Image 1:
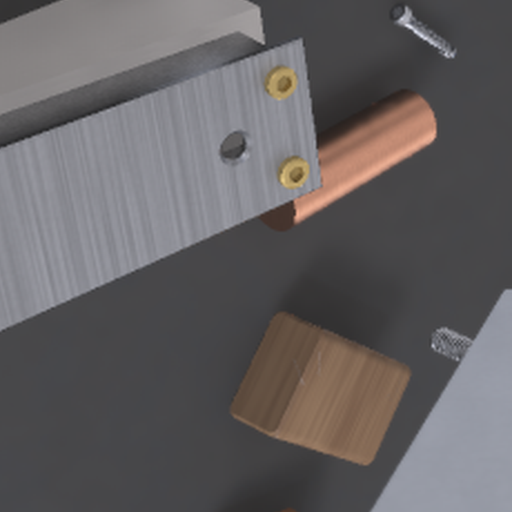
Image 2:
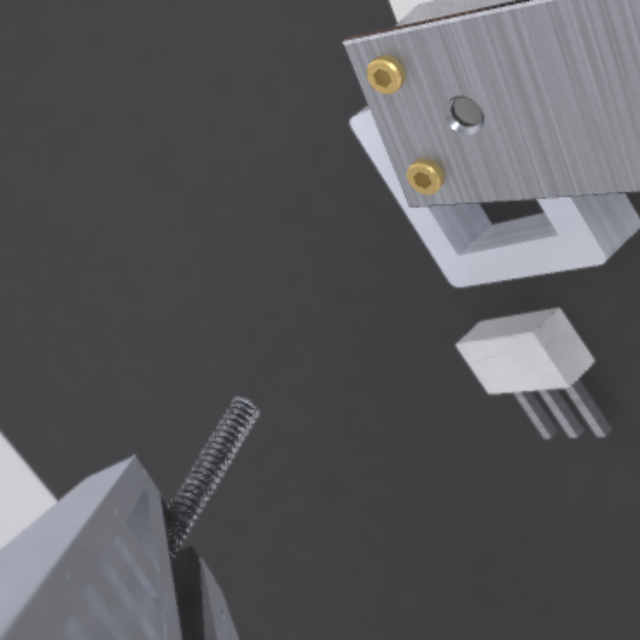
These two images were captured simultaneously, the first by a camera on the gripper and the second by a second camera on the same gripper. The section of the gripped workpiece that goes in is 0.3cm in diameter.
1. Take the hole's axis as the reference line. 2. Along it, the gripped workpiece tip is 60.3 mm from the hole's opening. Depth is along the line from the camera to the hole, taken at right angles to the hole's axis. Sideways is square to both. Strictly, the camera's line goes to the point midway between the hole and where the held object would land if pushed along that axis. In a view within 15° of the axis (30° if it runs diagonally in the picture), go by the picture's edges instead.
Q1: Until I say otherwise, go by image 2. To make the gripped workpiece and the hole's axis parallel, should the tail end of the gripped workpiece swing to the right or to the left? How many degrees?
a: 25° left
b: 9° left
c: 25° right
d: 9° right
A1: b
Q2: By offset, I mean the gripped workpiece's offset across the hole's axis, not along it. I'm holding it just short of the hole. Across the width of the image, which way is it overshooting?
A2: To the right.
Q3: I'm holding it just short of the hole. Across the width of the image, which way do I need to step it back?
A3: To the left.
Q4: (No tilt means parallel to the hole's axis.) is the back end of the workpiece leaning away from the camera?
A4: yes
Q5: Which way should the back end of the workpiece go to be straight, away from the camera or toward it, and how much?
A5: Toward the camera, 6 degrees.
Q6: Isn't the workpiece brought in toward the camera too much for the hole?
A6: Yes
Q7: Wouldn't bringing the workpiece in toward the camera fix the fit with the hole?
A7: No
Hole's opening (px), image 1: (236, 148)
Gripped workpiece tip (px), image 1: (439, 339)
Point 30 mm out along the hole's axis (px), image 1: (346, 219)
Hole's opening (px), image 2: (463, 115)
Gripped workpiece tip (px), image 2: (246, 405)
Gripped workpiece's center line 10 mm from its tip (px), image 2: (196, 488)
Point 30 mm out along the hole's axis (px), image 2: (348, 242)
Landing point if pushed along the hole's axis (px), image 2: (510, 102)
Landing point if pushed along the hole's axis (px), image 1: (195, 170)
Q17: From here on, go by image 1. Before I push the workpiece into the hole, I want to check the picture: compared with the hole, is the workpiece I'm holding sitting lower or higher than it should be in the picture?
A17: lower
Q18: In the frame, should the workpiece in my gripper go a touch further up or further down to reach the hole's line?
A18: up
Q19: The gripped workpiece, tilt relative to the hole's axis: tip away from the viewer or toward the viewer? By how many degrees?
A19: Away, 9°
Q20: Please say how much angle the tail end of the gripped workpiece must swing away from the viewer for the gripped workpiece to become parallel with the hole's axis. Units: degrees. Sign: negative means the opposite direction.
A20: 9
